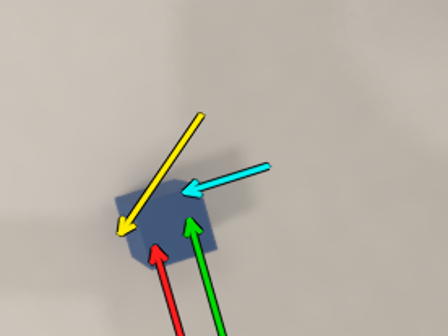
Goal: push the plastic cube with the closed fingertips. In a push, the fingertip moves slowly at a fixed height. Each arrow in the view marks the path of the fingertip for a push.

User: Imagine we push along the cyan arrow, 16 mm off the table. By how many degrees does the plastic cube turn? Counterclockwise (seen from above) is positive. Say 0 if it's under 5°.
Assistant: 28
